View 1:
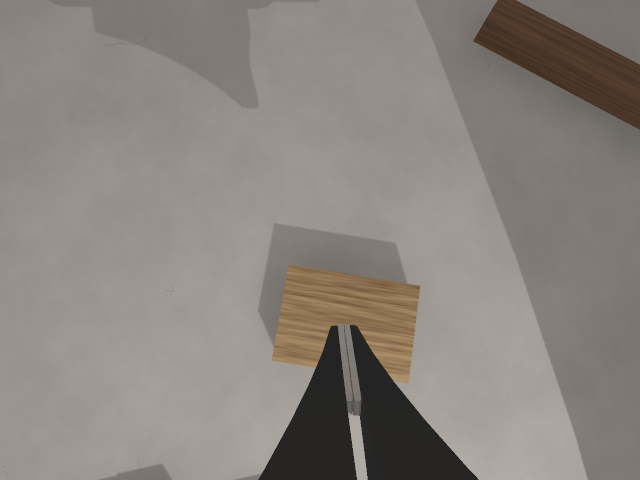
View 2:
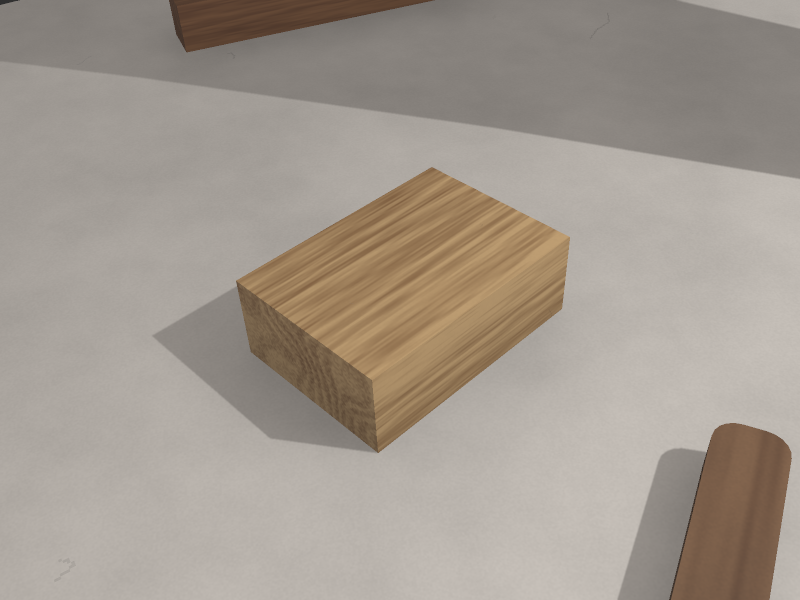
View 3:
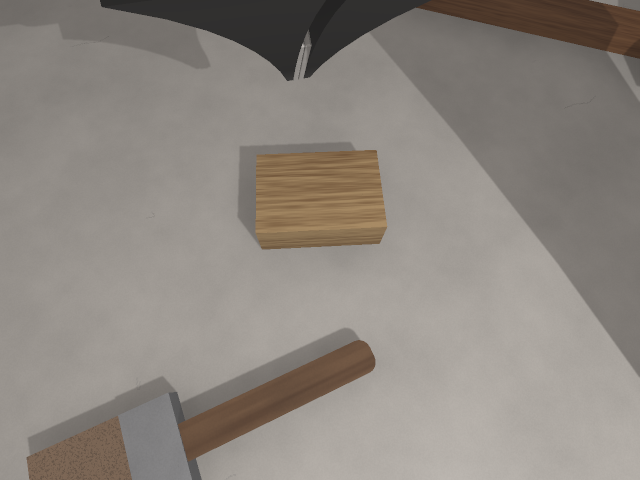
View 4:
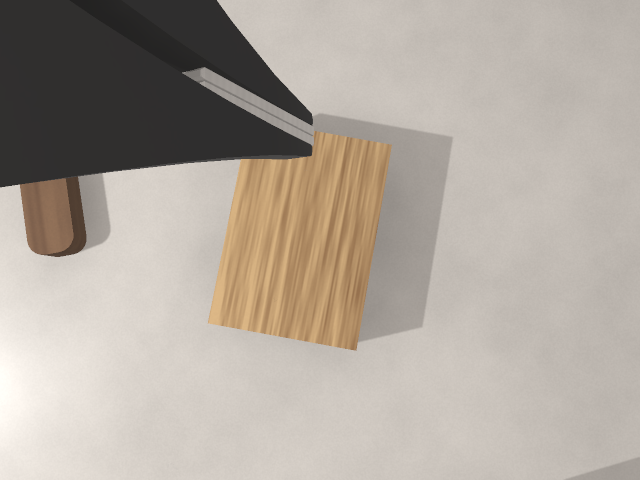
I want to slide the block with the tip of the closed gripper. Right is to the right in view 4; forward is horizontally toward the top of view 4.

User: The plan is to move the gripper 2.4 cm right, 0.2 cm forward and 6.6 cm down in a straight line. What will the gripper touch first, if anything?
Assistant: Nothing
